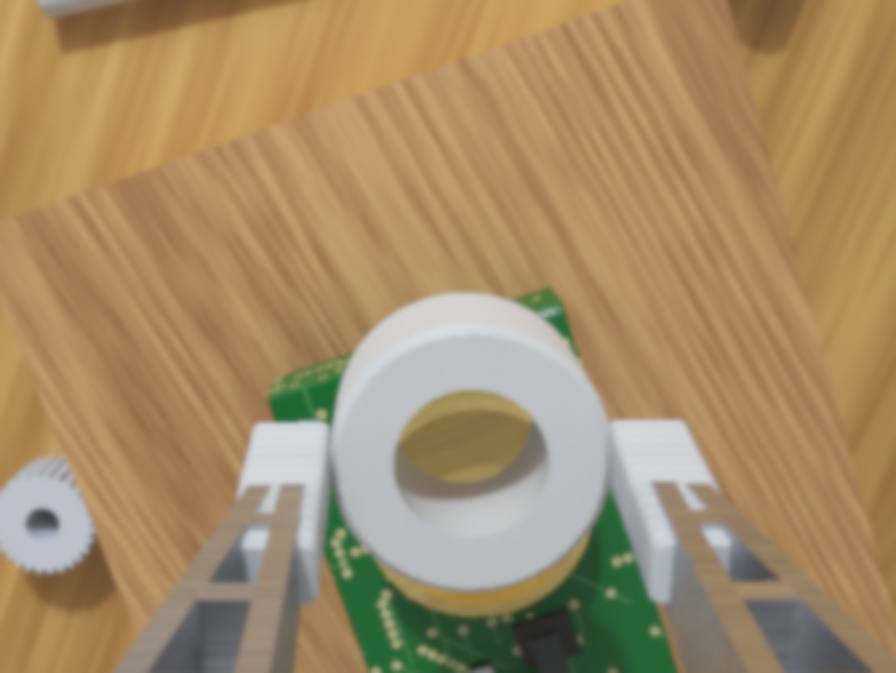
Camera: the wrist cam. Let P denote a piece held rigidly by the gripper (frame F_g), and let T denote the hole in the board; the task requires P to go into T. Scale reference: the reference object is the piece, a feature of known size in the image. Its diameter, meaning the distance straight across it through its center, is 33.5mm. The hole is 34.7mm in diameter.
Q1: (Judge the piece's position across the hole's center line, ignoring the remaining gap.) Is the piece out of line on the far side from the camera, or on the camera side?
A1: On the camera side, 27.1 mm.
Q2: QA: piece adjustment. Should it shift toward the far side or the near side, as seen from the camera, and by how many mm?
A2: Far side, 27.1 mm
